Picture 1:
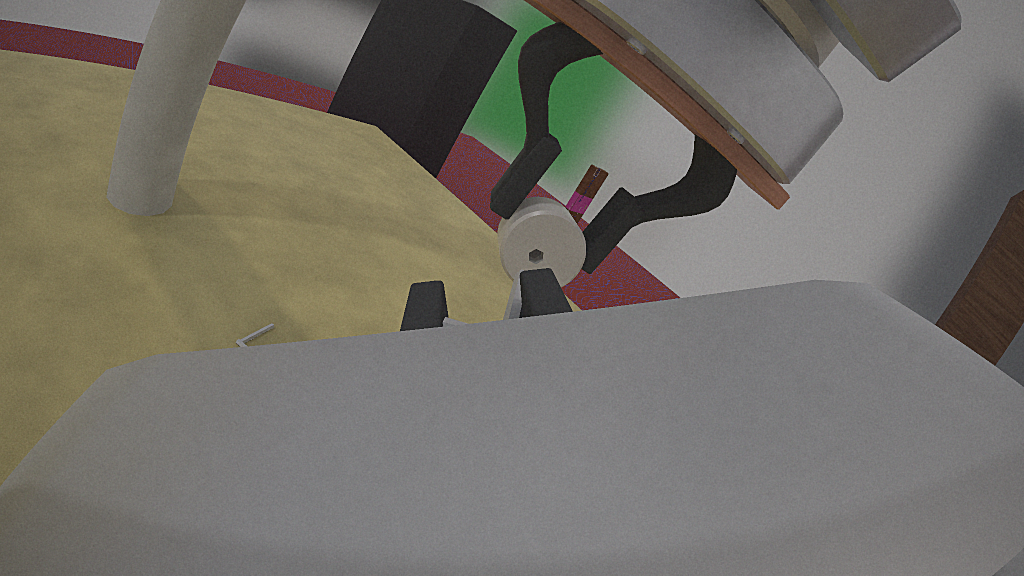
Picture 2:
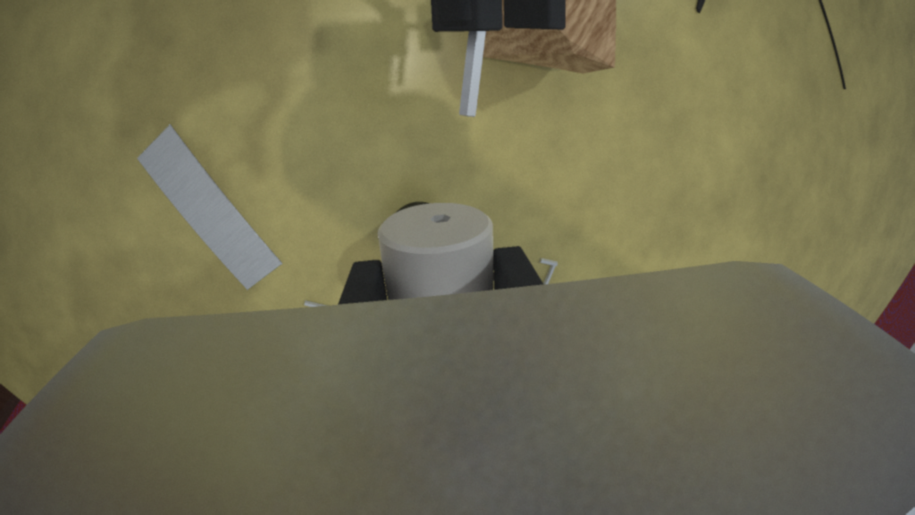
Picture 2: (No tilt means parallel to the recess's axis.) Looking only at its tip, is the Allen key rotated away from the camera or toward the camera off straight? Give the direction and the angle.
Toward the camera, 5°

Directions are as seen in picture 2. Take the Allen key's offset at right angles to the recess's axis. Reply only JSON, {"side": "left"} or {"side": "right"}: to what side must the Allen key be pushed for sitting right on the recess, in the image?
{"side": "left"}

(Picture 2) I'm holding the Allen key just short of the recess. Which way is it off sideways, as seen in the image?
Right.

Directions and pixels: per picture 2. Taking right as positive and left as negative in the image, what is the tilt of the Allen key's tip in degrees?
-9°

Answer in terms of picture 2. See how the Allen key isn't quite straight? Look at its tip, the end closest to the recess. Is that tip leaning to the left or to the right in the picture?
Left

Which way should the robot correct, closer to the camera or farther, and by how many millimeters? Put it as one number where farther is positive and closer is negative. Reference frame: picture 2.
-0.8 mm

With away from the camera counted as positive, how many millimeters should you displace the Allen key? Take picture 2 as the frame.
-0.8 mm

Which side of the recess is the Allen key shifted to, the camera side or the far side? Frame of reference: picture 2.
The far side, 0.8 mm.
